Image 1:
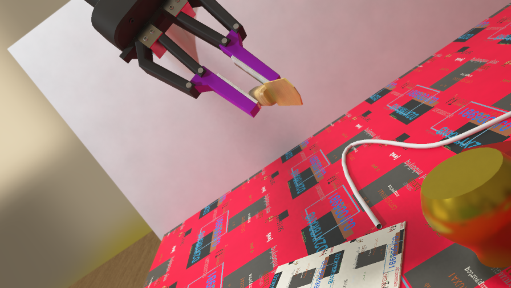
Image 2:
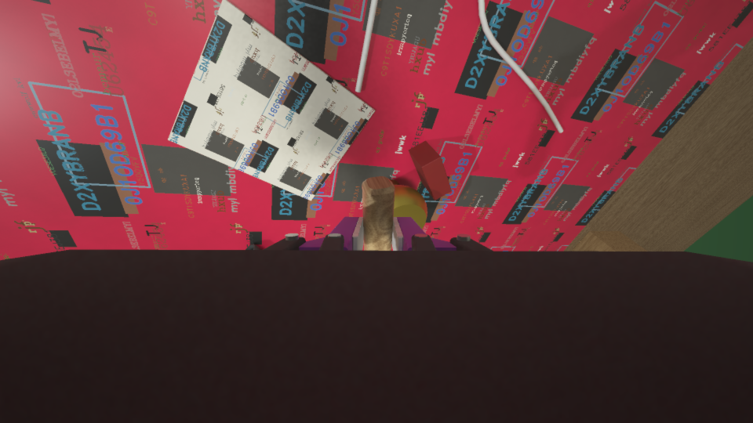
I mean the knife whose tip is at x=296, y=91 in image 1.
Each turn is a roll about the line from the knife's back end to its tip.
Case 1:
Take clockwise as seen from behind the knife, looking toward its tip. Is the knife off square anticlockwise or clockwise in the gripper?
Anticlockwise
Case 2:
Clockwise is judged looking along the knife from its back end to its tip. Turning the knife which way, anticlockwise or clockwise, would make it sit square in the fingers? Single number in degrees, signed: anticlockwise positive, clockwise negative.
-15
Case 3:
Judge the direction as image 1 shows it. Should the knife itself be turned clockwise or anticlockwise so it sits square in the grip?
Anticlockwise
